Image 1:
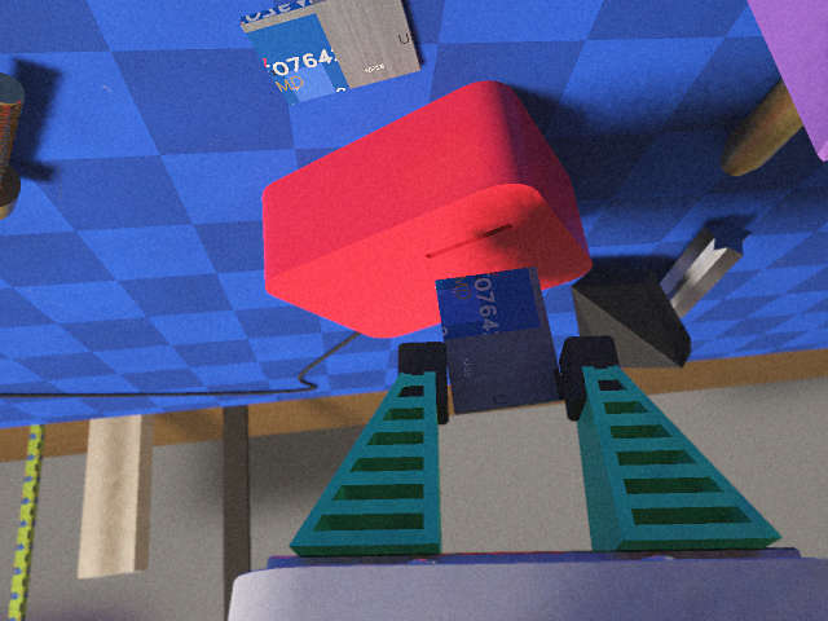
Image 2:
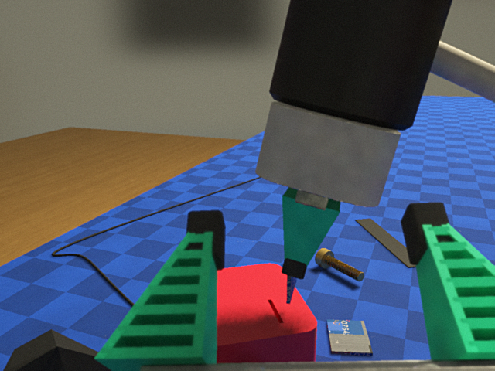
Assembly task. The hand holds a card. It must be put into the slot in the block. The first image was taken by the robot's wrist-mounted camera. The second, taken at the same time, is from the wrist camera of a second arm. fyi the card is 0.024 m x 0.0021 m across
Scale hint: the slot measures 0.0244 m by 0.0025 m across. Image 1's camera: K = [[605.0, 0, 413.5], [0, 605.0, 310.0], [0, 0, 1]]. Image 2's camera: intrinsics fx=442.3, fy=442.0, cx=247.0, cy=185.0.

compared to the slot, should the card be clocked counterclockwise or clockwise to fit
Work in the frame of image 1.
counterclockwise
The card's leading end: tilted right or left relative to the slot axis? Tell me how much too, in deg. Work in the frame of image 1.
0°
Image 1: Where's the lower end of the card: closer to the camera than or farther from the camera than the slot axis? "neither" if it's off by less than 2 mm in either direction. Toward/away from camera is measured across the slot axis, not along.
Closer
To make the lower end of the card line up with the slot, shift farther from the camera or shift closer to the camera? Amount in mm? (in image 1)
9.1 mm farther
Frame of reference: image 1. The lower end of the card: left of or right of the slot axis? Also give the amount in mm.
2.7 mm right
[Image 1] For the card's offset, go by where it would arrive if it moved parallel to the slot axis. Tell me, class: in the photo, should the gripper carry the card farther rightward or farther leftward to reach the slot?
It should carry it farther leftward.
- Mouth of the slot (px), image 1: [467, 241]
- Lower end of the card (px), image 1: [485, 274]
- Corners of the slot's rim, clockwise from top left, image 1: [424, 255], [509, 223], [513, 227], [429, 258]
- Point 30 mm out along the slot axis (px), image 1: [487, 350]
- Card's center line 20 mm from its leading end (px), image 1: [500, 354]
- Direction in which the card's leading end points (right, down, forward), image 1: [-0.12, -0.92, 0.38]
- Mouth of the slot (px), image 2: [275, 310]
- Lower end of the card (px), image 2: [291, 292]
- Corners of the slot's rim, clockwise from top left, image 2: [267, 299], [271, 299], [283, 322], [279, 323]
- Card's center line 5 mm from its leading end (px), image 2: [291, 284]
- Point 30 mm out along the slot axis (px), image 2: [275, 264]
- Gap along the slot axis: 14.3 mm
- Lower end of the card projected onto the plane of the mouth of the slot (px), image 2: [291, 314]
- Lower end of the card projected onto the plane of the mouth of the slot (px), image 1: [475, 222]
